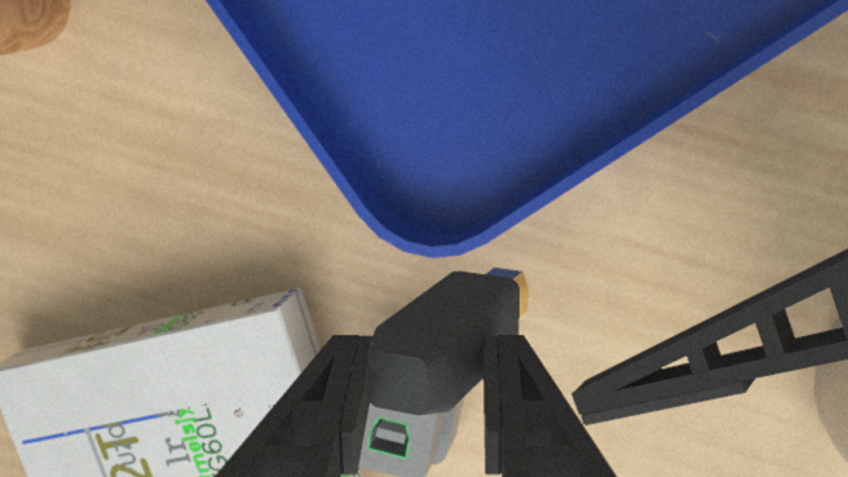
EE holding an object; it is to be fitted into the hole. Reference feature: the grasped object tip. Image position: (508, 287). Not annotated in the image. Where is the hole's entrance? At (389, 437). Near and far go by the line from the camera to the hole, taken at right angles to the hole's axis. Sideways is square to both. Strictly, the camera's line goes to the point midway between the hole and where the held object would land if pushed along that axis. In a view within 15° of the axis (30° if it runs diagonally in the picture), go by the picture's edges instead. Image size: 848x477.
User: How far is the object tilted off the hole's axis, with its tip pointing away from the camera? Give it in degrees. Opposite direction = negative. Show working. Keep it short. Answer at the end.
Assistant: Tip at (508, 287)
30 mm back along its center line: (442, 344)
If it were straight, that would be at (478, 342)
The difference has a component of 21.9 px farther from the camera
At about 5.78 px/mm, that's 21.9 / 5.78 = 3.8 mm
Its tail end leans asin(3.8 / 30) = 7° that way, so its tip points closer to the camera
So: -7
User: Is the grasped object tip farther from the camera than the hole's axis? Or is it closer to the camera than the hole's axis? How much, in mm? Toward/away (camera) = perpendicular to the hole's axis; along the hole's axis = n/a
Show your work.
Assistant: Tip at (508, 287), hole at (389, 437)
Gap along the axis ≈ 21.1 mm
Pushed straight in, it lands at (525, 257)
Its miss has a component of 223.5 px closer to the camera
Scale that way ≈ 4.42 px/mm
Offset = 223.5 / 4.42 = 50.6 mm
So: 50.6 mm closer
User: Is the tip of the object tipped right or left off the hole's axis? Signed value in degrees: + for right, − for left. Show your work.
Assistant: Tip at (508, 287)
30 mm back along its center line: (442, 344)
If it were straight, that would be at (478, 342)
The difference has a component of 30.1 px left
At about 6.27 px/mm, that's 30.1 / 6.27 = 4.8 mm
Its tail end leans asin(4.8 / 30) = 9° that way, so its tip points right
So: 9
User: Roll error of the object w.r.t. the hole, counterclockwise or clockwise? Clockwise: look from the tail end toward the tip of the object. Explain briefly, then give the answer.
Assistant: Across its tip, its midline runs from (488, 284) to (529, 290)
Matched to the hole, that would run from (488, 281) to (528, 294)
So it's rolled about 10° counterclockwise
So: Counterclockwise
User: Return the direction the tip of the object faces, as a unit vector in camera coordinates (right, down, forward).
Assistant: [0.38, -0.32, 0.87]
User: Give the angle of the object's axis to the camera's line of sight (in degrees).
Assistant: 28
